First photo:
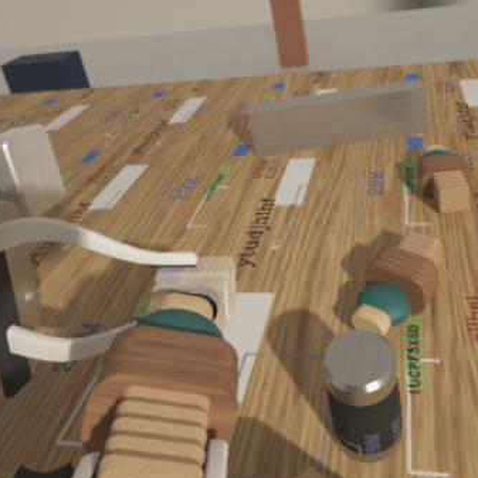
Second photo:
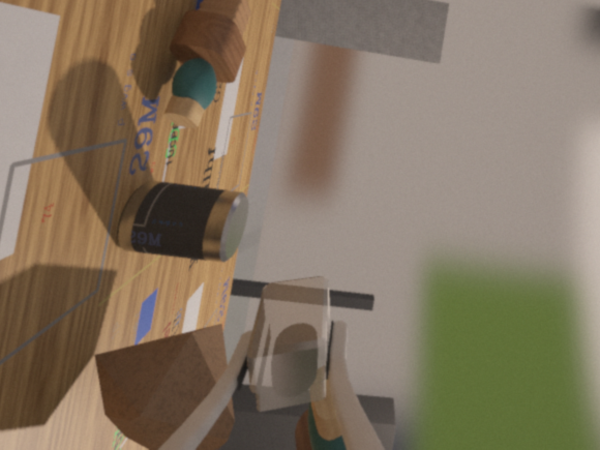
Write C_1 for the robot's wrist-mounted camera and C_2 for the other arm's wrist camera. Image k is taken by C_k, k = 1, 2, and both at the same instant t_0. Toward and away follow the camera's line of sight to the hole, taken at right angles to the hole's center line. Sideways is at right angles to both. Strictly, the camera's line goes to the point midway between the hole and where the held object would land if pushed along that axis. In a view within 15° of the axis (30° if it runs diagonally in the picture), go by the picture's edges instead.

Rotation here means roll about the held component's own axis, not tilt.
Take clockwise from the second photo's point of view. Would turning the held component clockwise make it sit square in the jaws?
Yes
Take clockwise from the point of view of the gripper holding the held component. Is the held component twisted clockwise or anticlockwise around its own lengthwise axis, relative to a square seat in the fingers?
Clockwise
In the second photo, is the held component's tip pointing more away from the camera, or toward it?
Toward
